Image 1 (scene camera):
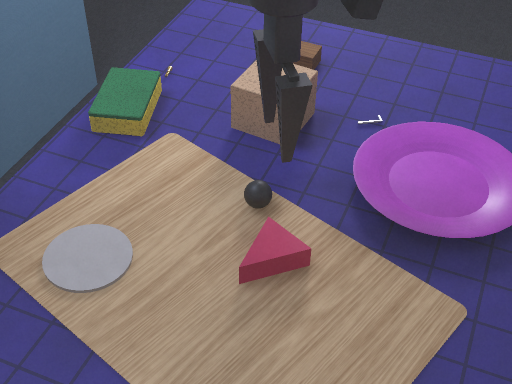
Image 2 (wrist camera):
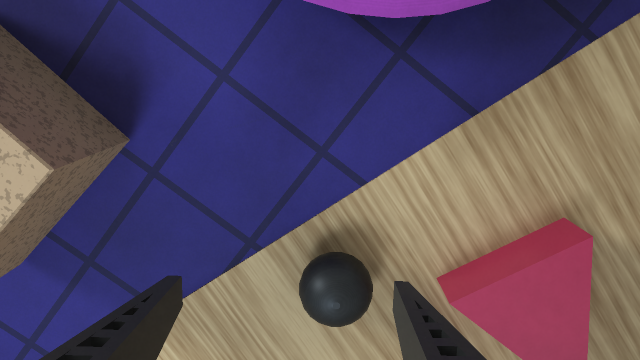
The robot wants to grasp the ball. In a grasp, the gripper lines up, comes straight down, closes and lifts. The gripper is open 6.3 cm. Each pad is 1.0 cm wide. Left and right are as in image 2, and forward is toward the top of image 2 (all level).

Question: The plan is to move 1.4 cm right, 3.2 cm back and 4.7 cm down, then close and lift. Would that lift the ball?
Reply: No

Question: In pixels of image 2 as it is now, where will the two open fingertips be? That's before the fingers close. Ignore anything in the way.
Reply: (253, 315) and (411, 319)
